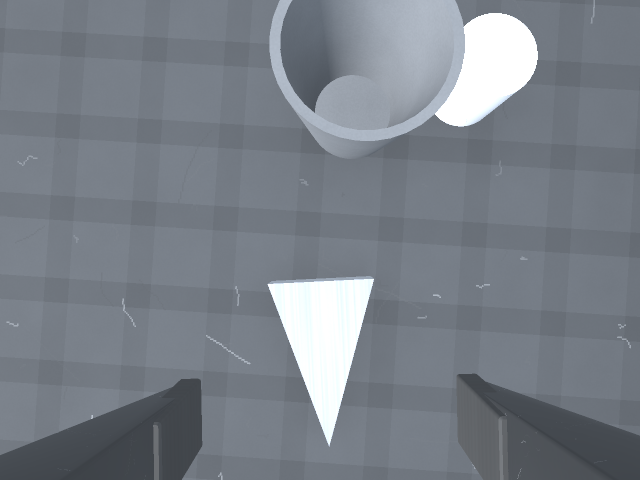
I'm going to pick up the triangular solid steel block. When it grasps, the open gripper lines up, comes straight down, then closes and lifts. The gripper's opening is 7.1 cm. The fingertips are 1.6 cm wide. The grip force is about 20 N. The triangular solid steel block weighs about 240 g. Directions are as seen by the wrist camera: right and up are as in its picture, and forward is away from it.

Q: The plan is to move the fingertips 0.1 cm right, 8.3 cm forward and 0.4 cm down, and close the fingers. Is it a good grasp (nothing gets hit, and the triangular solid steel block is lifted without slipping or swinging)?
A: Yes
